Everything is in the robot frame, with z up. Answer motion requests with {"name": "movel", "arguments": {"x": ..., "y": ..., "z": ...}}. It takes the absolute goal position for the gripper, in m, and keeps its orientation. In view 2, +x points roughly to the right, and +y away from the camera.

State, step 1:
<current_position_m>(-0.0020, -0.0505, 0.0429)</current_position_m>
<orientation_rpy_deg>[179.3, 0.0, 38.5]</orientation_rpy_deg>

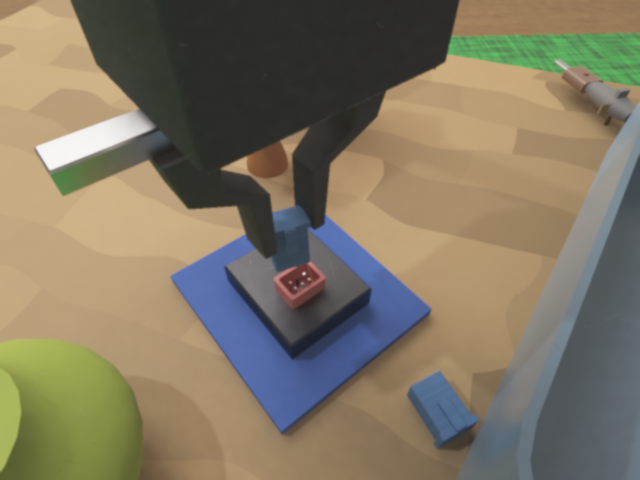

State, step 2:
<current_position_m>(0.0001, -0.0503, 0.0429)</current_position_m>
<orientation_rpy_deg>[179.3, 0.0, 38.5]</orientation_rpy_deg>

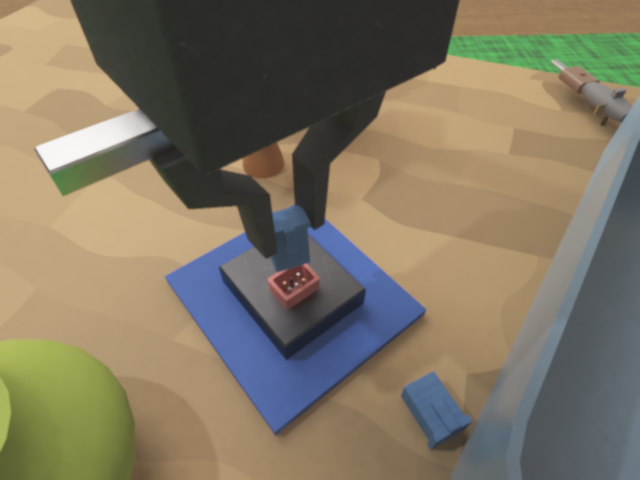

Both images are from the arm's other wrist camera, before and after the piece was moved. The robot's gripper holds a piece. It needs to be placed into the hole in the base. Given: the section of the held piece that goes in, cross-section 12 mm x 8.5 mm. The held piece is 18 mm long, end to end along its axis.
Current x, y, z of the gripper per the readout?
(0.0001, -0.0503, 0.0429)

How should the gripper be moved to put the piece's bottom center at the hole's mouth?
{"name": "movel", "arguments": {"x": 0.0010, "y": -0.0514, "z": 0.0333}}
